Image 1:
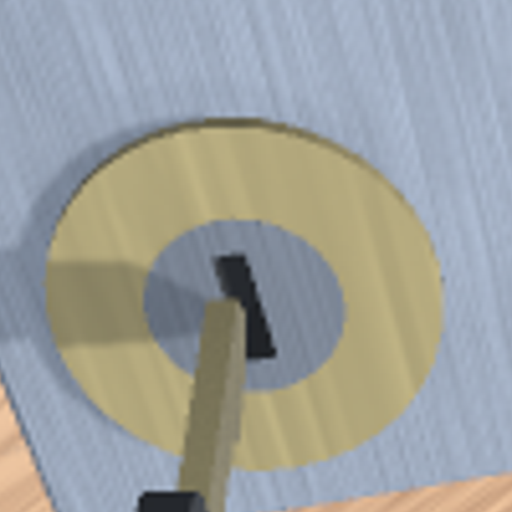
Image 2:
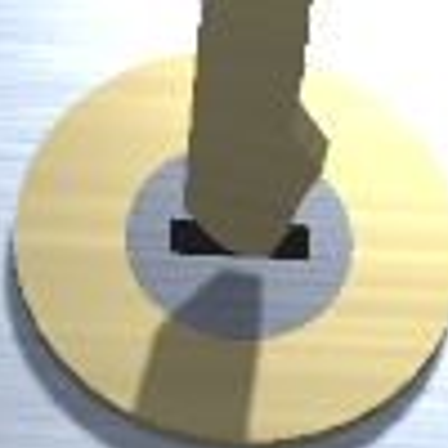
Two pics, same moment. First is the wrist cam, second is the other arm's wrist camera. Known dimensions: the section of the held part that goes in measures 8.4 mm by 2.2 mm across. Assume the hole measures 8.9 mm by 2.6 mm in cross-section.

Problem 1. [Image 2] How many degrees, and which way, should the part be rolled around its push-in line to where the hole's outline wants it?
12° counterclockwise.

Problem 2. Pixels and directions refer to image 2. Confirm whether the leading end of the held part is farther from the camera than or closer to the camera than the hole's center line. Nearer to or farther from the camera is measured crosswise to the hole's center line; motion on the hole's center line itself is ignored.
closer

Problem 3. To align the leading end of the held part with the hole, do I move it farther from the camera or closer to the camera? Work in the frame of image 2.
farther

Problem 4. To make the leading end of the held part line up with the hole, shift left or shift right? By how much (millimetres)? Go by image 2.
left, 1 mm

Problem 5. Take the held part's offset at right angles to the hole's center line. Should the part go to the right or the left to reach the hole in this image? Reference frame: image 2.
The left

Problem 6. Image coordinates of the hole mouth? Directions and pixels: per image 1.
(244, 308)

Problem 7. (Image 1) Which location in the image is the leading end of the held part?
(230, 327)

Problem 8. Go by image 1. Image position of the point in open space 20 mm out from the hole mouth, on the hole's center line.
(221, 472)

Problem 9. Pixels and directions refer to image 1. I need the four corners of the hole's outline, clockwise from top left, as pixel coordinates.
(210, 258), (245, 251), (278, 356), (244, 362)

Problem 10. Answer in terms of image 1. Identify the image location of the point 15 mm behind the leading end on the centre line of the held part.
(212, 450)

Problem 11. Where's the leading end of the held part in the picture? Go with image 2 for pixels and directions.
(249, 240)

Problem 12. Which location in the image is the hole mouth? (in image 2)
(239, 240)

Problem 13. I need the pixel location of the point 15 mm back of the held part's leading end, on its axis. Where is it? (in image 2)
(273, 67)

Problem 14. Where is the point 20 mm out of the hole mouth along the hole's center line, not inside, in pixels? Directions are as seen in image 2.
(269, 2)

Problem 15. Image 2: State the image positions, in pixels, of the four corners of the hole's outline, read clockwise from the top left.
(169, 218), (309, 225), (309, 261), (169, 254)

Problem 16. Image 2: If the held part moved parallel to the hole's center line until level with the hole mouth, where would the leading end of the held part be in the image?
(247, 255)

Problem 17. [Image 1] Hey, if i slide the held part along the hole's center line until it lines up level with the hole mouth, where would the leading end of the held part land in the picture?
(232, 316)

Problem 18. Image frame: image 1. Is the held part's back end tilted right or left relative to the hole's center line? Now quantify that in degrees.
0°

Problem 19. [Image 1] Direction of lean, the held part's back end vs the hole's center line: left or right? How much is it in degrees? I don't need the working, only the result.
0°
